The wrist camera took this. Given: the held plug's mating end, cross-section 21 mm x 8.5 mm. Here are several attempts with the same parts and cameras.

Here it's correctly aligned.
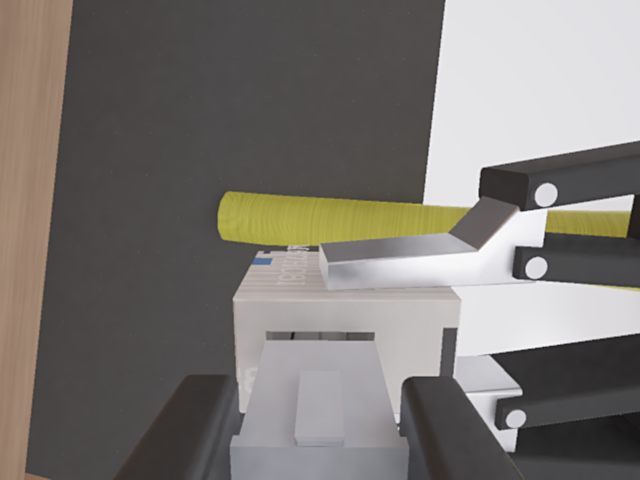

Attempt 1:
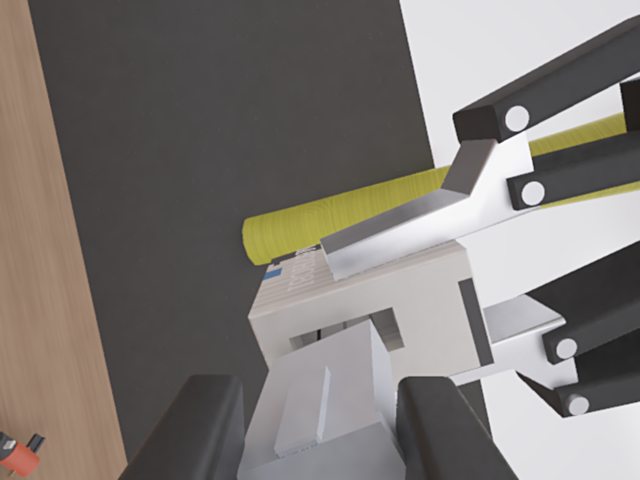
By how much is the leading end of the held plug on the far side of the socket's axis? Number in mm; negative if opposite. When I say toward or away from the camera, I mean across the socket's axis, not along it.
0.9
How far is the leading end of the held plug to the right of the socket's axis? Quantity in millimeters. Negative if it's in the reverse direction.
-3.4
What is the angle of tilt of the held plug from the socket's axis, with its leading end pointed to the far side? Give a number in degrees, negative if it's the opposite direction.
-1
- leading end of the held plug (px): (330, 357)
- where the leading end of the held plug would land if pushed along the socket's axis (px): (330, 348)

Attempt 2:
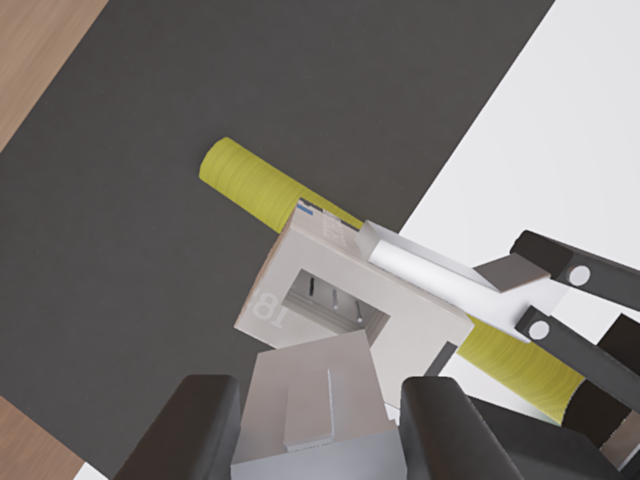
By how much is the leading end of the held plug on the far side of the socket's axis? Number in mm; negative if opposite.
6.5
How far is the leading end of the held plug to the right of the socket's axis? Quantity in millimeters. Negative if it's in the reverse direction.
-4.2
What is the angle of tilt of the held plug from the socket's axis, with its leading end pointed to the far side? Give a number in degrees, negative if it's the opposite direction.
0
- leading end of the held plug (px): (316, 359)
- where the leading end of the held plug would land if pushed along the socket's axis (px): (316, 338)

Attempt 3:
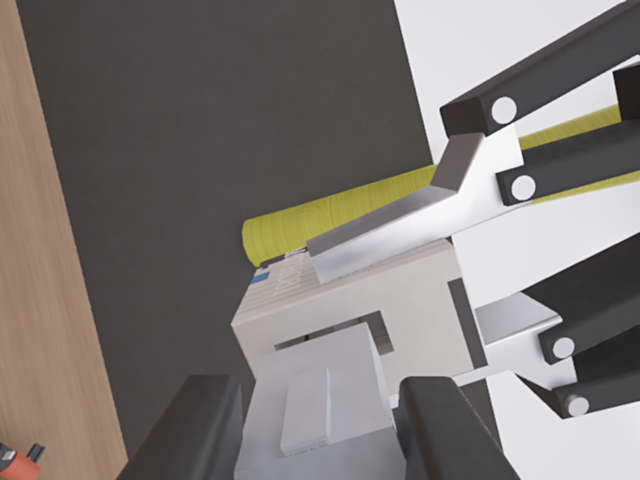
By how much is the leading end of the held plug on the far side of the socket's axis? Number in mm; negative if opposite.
1.5
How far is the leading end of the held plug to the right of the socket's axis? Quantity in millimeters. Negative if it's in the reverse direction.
-2.4
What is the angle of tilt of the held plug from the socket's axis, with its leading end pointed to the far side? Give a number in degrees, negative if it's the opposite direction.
-2
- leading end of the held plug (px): (321, 356)
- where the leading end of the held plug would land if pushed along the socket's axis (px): (321, 355)
